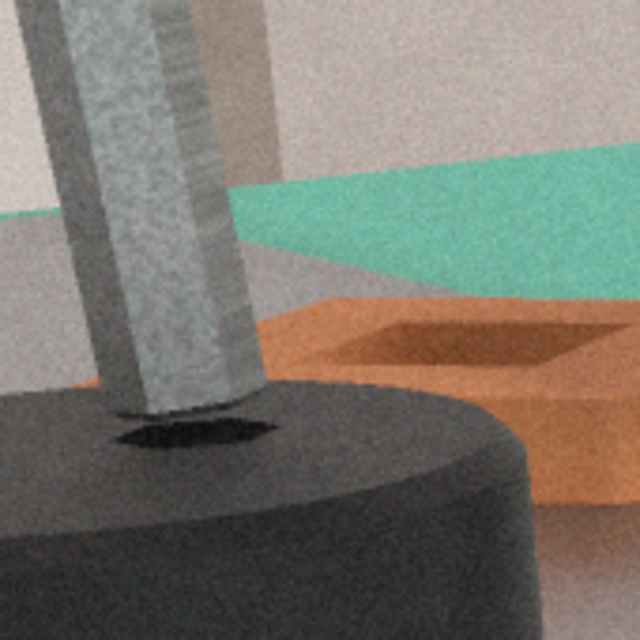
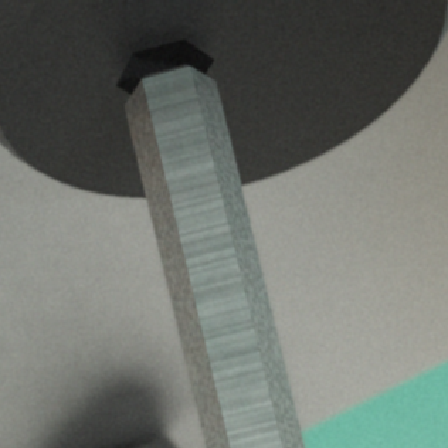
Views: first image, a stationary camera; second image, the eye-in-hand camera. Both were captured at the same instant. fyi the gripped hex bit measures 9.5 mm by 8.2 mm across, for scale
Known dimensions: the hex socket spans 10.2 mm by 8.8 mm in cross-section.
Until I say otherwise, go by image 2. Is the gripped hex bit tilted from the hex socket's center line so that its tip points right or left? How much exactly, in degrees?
Left, 1°

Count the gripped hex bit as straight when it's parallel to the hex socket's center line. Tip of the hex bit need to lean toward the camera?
No

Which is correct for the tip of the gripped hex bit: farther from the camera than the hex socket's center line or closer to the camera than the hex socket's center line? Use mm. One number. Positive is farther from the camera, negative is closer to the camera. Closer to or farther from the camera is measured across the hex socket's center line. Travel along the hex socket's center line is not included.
0.2

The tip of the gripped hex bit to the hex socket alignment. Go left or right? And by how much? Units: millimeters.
0.0 mm

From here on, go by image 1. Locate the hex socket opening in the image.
(196, 433)

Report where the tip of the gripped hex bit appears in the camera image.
(189, 407)

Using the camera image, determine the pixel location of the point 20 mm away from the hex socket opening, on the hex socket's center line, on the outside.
(154, 91)

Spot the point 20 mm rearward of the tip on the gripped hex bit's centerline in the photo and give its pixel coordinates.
(115, 65)

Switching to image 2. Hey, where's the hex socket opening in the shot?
(165, 72)

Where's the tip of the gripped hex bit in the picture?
(168, 88)

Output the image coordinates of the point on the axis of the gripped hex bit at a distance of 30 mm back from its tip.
(238, 377)

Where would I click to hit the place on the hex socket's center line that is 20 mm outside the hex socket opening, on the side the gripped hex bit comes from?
(205, 258)

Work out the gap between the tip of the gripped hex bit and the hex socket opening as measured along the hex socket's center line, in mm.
1.6 mm

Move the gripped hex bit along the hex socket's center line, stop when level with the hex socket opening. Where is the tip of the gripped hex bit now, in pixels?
(165, 74)

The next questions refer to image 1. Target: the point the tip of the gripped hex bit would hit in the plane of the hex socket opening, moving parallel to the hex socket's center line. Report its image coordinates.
(193, 433)
